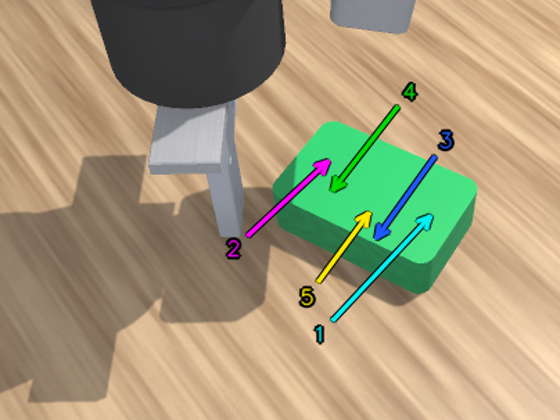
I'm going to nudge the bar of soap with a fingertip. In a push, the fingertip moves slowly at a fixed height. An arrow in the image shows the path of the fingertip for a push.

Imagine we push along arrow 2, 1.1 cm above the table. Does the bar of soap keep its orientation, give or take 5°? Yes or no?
No
